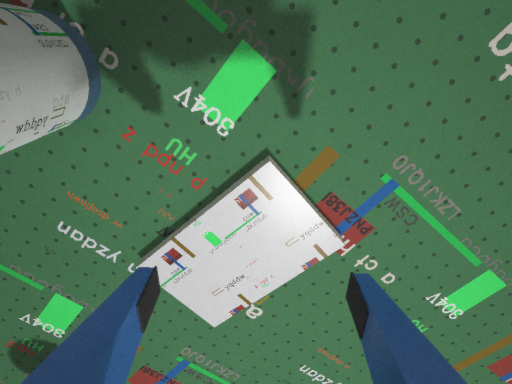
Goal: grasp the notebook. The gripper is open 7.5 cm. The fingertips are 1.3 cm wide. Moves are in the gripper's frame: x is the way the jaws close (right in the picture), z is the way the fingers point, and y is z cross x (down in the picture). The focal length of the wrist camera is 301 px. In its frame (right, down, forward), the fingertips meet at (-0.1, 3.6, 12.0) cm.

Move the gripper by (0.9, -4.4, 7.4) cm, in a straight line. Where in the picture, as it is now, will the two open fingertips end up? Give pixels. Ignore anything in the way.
(206, 124) and (341, 128)

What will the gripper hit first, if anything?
Nothing
